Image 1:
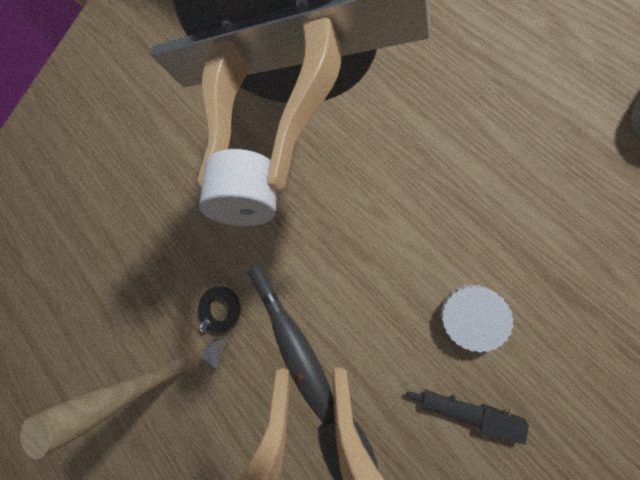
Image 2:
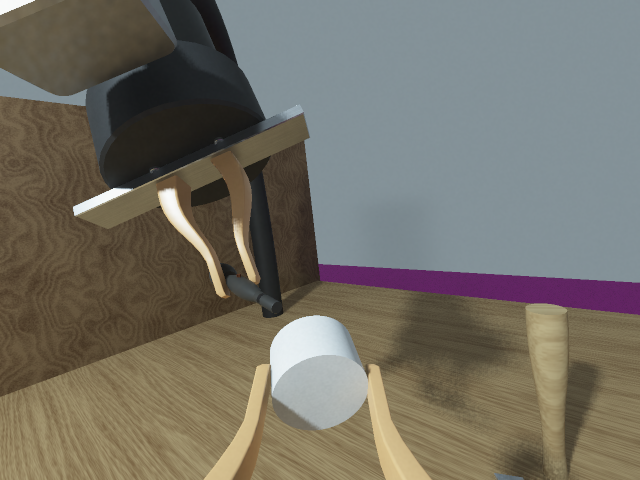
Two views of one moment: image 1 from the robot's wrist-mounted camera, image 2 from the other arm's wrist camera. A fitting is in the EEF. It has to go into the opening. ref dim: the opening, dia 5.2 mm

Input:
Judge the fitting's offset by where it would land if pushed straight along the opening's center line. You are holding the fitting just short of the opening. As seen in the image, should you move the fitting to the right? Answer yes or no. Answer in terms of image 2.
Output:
Yes
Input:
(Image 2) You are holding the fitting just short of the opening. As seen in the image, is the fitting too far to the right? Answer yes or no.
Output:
No
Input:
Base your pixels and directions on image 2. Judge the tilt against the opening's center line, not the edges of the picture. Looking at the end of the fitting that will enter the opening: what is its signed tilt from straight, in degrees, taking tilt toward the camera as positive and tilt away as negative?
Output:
10°
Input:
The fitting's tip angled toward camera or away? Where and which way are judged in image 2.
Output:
toward
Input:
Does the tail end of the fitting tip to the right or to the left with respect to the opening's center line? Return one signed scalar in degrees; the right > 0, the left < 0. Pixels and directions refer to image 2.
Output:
-27
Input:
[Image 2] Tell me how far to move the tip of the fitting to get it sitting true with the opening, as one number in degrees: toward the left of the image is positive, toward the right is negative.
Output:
27°
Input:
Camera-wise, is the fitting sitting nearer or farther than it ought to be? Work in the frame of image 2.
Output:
nearer
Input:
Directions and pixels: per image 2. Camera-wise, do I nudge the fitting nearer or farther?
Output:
farther
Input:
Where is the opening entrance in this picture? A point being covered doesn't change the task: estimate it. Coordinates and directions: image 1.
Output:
(247, 212)
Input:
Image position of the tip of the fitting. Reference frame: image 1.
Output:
(254, 268)
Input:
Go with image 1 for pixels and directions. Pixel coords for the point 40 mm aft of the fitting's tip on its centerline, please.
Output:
(319, 396)
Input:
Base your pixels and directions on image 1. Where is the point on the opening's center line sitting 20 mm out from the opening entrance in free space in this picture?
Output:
(243, 269)
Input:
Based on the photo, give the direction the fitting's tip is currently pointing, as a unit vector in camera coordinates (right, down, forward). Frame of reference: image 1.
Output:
[-0.49, -0.82, 0.30]
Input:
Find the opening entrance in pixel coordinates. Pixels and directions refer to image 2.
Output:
(301, 353)
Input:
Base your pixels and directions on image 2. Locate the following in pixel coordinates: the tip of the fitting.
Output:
(277, 307)
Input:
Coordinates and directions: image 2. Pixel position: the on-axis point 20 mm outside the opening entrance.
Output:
(294, 315)
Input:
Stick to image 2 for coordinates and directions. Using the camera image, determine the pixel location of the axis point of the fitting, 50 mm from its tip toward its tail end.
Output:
(226, 278)
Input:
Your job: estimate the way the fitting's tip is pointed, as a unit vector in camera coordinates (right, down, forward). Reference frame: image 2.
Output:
[0.59, 0.09, -0.80]
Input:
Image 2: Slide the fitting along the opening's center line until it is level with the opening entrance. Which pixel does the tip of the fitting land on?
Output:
(280, 347)
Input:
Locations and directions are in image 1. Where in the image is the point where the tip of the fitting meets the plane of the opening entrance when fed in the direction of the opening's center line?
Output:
(258, 205)
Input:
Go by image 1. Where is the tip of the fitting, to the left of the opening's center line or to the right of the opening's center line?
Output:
right
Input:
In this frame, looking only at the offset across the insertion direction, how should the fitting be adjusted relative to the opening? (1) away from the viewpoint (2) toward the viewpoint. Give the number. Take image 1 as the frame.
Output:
1
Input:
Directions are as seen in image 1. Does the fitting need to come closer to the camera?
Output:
No.
